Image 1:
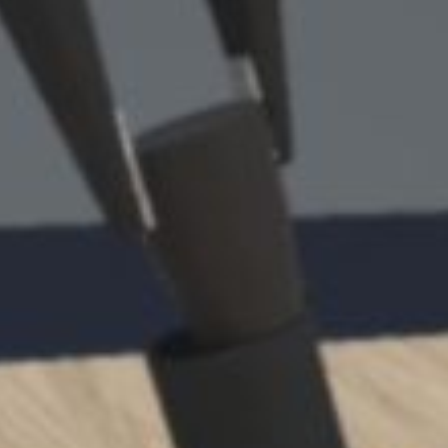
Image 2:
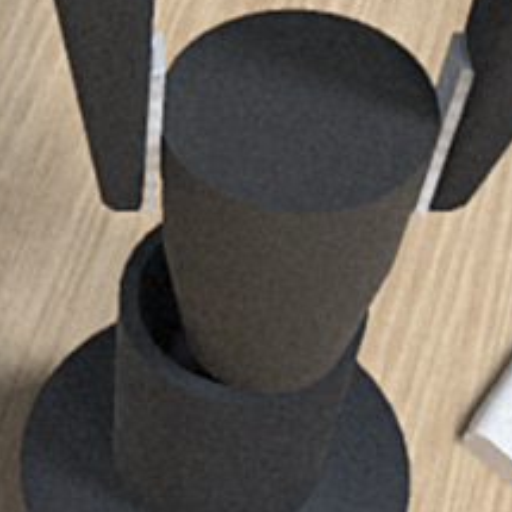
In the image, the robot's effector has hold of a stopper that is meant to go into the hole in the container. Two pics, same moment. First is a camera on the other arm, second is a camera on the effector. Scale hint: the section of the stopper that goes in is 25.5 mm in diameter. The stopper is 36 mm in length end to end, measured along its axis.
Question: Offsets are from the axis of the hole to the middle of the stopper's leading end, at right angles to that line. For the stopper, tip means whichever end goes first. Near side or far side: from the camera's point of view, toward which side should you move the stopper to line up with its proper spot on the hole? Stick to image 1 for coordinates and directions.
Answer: Far side
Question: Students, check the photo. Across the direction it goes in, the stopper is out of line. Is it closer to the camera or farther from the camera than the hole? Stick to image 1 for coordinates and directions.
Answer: Closer
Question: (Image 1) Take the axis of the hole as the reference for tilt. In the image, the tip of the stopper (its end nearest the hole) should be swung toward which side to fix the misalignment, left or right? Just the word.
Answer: left
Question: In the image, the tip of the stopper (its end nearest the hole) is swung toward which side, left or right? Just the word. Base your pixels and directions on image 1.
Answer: right
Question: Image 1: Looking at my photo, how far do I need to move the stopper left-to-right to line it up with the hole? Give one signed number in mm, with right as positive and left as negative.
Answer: -4.6 mm
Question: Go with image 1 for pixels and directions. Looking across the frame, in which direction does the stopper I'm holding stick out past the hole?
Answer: To the right.
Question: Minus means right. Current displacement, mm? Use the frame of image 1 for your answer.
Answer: -4.6 mm
